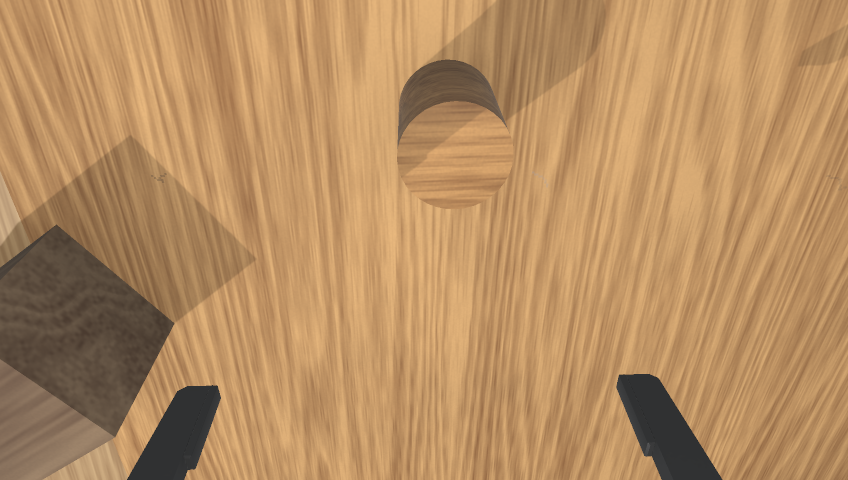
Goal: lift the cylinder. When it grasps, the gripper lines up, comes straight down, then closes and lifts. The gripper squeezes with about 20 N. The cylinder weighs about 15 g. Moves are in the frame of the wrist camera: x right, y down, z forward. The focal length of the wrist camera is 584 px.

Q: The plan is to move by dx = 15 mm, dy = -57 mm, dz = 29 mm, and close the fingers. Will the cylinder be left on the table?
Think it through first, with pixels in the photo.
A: Open fingertips: (311, 152) and (634, 145)
Their height above the table: 24 mm
Way in: clear.
The fingers overlap it by 13 mm from their tips.
Width at the pads: 28 mm
Once gripped, the pads press on it about 5° from head-on.
Weight: about 15 g
Center of mass: (450, 130), 3 mm horizontally from the middle of where it's gripped
The pads can hold that.
Answer: No
